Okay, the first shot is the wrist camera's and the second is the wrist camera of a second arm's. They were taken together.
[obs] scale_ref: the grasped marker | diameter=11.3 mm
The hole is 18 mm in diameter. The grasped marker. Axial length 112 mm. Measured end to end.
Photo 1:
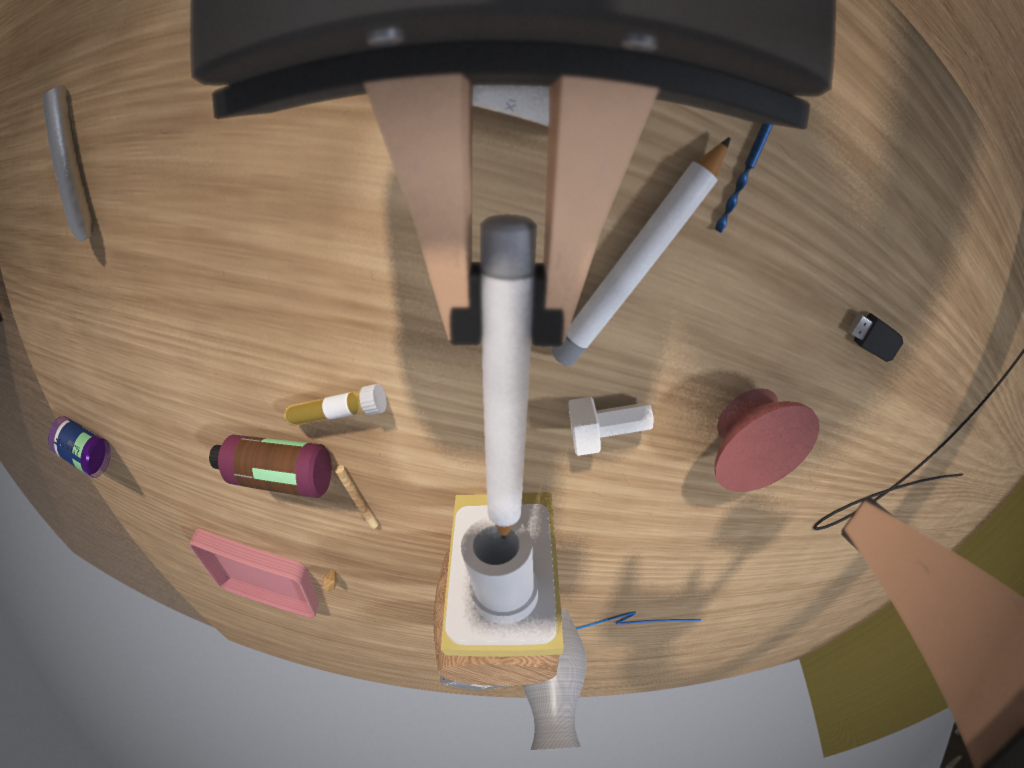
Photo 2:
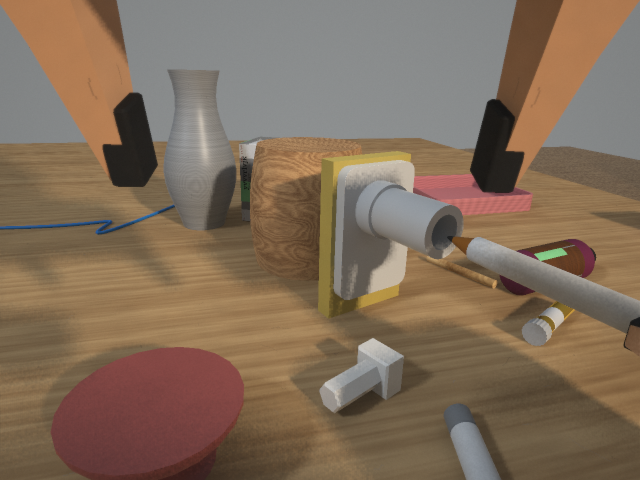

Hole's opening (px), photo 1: x=496, y=544
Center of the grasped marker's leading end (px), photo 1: x=503, y=537
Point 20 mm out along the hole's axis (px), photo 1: x=491, y=515
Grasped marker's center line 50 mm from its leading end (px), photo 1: x=505, y=444
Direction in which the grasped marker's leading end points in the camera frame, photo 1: [-0.02, 0.80, 0.60]
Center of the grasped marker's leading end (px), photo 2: x=448, y=237
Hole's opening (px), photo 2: x=444, y=232
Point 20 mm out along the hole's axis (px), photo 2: x=479, y=245
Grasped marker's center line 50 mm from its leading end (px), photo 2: x=544, y=279
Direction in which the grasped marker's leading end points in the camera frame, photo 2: [-0.49, -0.31, 0.82]
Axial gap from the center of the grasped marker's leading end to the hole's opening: 5 mm
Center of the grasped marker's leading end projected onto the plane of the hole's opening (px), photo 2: x=439, y=233
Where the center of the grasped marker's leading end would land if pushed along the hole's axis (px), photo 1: x=504, y=544
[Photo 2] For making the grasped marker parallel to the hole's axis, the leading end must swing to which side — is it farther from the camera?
No
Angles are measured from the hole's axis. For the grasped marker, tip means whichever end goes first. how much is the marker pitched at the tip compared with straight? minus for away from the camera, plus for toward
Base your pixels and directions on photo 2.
-4°
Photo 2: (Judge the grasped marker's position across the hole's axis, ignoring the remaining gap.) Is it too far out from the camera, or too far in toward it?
Too far in toward the camera, 3 mm.
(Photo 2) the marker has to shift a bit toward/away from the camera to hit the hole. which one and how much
away, 3 mm
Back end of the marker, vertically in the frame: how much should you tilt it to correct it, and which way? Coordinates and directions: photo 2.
2°, up
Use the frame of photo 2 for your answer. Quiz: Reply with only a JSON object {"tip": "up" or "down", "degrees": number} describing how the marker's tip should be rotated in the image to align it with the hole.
{"tip": "down", "degrees": 2}
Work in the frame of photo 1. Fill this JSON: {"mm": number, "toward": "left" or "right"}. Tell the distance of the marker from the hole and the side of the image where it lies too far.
{"mm": 3, "toward": "right"}
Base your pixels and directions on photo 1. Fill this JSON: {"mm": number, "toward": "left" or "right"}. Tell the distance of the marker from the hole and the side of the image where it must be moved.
{"mm": 3, "toward": "left"}
